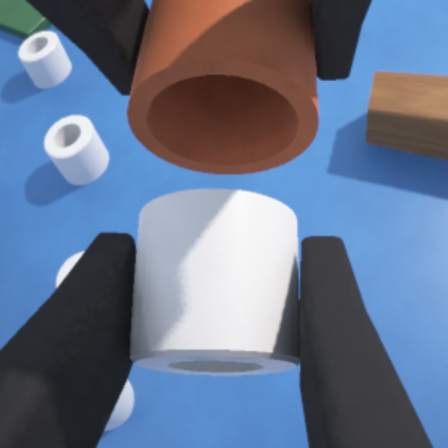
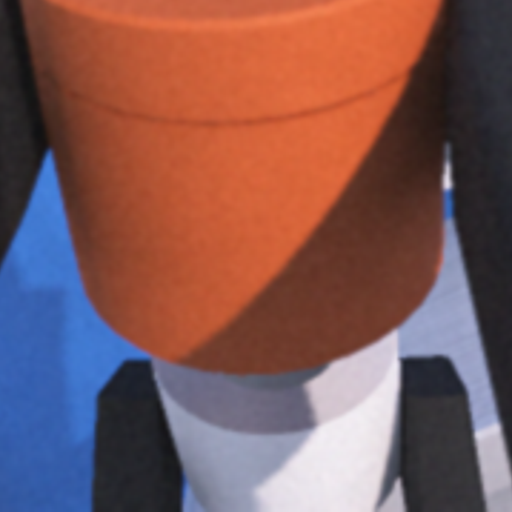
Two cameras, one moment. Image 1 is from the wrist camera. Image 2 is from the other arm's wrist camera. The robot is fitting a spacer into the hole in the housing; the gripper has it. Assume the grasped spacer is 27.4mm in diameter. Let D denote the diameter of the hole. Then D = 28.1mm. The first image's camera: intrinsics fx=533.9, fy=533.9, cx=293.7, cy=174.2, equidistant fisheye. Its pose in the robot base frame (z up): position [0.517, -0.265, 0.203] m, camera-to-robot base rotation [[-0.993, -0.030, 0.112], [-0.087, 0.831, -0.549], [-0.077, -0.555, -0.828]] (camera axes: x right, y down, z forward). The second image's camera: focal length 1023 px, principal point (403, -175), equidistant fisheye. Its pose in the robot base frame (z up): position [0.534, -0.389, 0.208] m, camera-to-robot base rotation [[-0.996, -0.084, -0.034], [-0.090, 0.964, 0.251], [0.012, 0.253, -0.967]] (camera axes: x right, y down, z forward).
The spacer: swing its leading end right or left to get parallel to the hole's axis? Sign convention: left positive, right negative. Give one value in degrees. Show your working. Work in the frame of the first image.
Leading end at (218, 223)
20 mm back along its center line: (216, 337)
If it were straight, that would be at (213, 335)
The difference has a component of 3.1 px right
At about 6.23 px/mm, that's 3.1 / 6.23 = 0.5 mm
Its rear end leans asin(0.5 / 20) = 1° that way, so its leading end points left
Answer: -1
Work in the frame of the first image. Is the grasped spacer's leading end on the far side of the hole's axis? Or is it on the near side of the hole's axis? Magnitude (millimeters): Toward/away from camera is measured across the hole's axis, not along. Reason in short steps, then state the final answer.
The first image: leading end at (218, 223), hole at (222, 125)
The second image: leading end at (272, 336), hole at (259, 241)
Let g be the gap along the axis, d the offset away from the first image's camera, and s the offset to the right in the first image
s ≈ 0.4 mm
In the first image it looks 16.9 mm out along the axis: 0.81 g + 0.59 d = 16.9
In the second image it looks 10.9 mm out along the axis: 0.76 g - 0.65 d - 0.03 s = 10.9
Solving: g = 17.9 mm, d = 4.1 mm
Answer: far side, 4.1 mm
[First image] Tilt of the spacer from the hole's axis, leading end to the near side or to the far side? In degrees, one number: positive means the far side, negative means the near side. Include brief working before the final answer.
Leading end at (218, 223)
20 mm back along its center line: (216, 337)
If it were straight, that would be at (213, 335)
The difference has a component of 1.7 px to the far side
At about 1.44 px/mm, that's 1.7 / 1.44 = 1.2 mm
Its rear end leans asin(1.2 / 20) = 3° that way, so its leading end points to the near side
Answer: -3
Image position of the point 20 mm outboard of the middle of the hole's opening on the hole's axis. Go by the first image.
(215, 223)
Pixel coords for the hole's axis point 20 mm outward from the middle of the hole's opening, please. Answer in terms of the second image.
(276, 376)
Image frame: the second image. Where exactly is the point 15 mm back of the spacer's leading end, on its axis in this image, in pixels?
(285, 413)
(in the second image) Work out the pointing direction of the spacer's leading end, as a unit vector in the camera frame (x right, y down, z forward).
[-0.02, -0.93, -0.36]
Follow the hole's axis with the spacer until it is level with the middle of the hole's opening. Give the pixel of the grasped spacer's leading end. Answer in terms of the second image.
(258, 215)
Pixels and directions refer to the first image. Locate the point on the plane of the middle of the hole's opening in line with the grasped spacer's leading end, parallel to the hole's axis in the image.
(223, 138)
